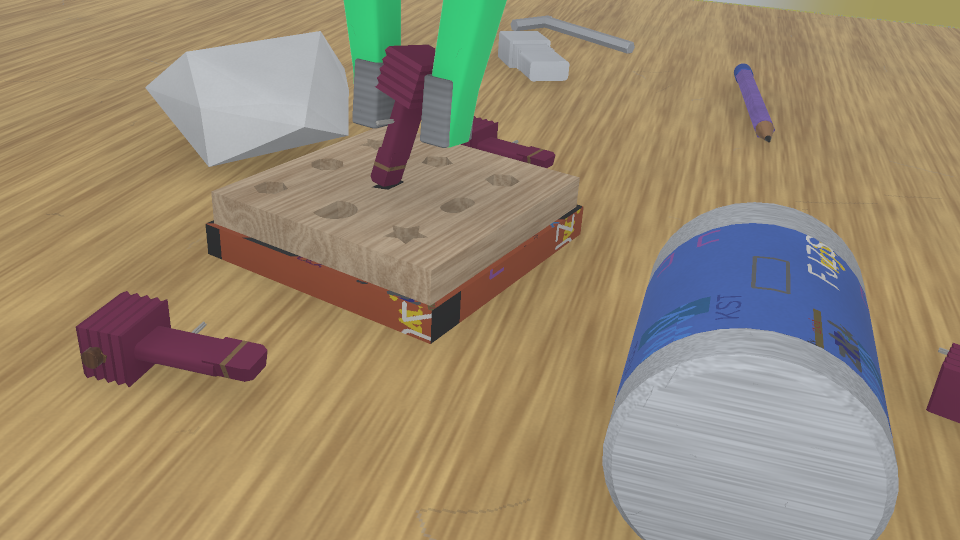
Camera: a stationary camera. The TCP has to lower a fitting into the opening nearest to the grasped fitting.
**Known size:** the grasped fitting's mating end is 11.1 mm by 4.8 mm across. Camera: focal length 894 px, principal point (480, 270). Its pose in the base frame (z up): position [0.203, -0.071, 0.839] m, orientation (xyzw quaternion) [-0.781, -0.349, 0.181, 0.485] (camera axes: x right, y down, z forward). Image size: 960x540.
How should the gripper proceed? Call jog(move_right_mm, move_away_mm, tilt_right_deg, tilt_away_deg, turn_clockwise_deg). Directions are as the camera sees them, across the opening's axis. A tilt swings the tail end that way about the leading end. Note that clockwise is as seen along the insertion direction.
jog(1.1, 1.3, -15, 4, -6)
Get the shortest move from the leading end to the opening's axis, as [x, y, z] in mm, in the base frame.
[-0.3, 1.7, 0.0]
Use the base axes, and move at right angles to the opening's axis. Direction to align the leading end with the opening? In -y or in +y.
+y
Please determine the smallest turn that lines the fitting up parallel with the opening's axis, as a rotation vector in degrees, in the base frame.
[9, -12, 0]
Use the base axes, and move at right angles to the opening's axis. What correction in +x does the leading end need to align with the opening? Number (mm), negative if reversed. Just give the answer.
-0.3
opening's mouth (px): (389, 183)
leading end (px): (386, 182)
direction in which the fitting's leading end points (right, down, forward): [-0.32, 0.82, 0.48]
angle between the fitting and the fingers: 14°
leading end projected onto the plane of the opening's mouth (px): (386, 185)
